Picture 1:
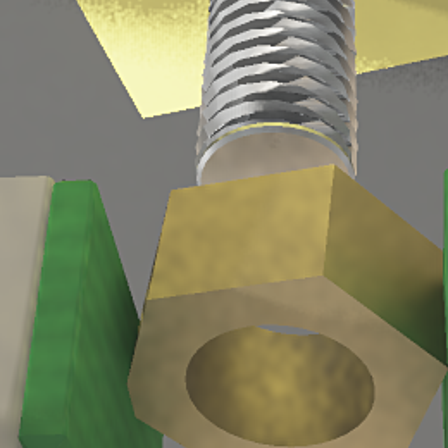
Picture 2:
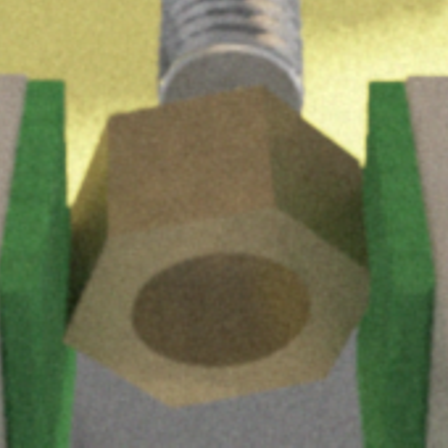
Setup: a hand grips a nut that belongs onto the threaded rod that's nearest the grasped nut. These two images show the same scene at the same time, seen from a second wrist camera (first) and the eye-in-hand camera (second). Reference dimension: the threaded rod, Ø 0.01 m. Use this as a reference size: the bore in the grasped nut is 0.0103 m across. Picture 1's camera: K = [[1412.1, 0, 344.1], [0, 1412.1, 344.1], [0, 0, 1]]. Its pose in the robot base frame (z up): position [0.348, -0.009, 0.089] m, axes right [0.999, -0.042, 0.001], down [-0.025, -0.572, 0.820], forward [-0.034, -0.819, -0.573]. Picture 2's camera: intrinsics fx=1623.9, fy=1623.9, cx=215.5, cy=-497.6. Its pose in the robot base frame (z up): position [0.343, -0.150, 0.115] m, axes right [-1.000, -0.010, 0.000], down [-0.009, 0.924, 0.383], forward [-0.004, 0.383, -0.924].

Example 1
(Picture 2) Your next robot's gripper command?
Swing the nut's back end 3° left and 7° toward the camera, pivoting on its leading end. Move the nut 1.2 mm right. Then guide it straight on.
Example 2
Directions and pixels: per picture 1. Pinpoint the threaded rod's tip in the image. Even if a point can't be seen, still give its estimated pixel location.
(275, 184)
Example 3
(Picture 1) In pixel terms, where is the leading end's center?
(294, 275)
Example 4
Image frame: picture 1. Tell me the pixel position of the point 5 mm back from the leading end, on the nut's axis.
(286, 340)
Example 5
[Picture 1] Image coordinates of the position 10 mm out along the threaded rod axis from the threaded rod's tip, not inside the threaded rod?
(271, 318)
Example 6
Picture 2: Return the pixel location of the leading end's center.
(212, 183)
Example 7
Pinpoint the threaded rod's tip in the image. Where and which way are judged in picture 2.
(231, 105)
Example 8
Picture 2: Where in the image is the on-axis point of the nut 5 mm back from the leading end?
(217, 256)
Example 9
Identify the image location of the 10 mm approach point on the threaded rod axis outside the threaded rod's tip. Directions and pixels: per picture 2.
(233, 227)
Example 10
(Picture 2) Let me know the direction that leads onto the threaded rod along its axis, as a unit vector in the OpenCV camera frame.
[0.00, -0.38, 0.92]
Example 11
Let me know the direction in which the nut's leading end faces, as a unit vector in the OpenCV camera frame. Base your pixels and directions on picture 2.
[-0.06, -0.49, 0.87]
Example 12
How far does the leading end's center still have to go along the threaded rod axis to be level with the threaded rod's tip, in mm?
6.8 mm
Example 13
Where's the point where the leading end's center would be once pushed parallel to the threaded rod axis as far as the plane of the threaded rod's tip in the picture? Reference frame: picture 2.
(212, 102)
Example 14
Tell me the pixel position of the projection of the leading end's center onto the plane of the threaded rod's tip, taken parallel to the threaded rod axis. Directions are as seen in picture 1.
(296, 186)
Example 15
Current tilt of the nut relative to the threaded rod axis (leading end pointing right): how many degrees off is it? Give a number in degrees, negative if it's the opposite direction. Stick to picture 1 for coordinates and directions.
4
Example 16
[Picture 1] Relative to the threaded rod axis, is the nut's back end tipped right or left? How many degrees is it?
Left, 4°
